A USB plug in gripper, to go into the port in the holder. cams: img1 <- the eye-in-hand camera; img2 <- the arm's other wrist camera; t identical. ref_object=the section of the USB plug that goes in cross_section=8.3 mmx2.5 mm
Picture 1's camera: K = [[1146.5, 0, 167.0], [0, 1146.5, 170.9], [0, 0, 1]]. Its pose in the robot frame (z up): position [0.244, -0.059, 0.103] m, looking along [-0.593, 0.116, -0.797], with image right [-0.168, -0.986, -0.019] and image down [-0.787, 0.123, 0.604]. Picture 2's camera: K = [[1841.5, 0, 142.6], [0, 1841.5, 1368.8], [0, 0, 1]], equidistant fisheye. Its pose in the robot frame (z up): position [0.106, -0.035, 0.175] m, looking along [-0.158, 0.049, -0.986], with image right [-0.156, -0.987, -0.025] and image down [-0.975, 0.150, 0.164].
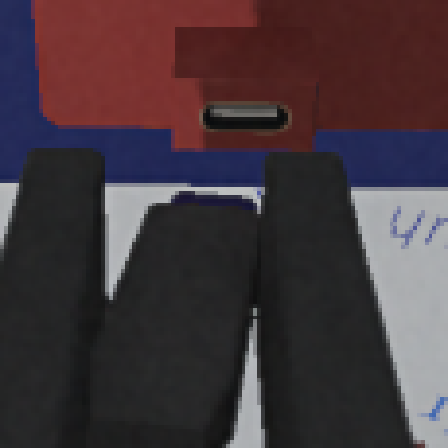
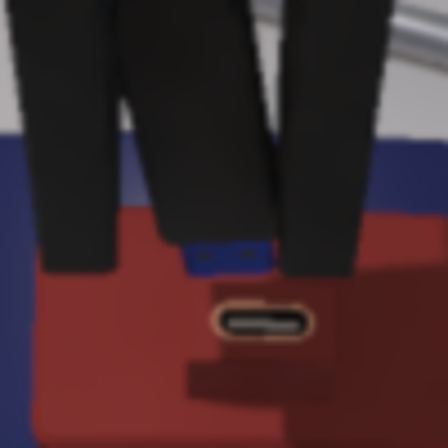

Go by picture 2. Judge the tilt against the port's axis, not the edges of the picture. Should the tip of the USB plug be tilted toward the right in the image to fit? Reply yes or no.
no

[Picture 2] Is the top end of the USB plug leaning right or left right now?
Left

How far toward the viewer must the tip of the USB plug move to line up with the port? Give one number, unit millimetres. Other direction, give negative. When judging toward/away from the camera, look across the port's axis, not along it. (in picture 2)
-0.7

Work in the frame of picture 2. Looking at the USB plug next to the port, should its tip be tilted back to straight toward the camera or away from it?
Its tip should be tilted back away from the camera.

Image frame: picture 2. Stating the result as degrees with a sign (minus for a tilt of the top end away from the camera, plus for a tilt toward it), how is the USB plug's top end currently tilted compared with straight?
-14°
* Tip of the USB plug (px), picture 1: (214, 204)
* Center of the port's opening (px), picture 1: (245, 117)
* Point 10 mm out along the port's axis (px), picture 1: (248, 176)
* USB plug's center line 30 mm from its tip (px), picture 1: (165, 378)
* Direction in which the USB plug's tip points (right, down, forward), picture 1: [0.15, -0.38, 0.91]
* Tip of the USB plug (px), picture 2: (230, 267)
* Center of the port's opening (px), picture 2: (262, 321)
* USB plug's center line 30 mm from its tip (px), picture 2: (184, 36)
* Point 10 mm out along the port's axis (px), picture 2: (266, 280)
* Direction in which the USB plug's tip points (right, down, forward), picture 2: [0.16, 0.09, 0.98]
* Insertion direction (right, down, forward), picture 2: [0.02, -0.16, 0.99]
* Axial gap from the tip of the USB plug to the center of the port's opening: 13.9 mm
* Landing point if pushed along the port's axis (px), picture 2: (227, 325)
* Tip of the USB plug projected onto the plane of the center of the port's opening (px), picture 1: (212, 120)

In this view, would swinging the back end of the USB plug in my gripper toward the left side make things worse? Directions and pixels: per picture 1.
Yes

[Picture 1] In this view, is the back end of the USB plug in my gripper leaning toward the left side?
Yes
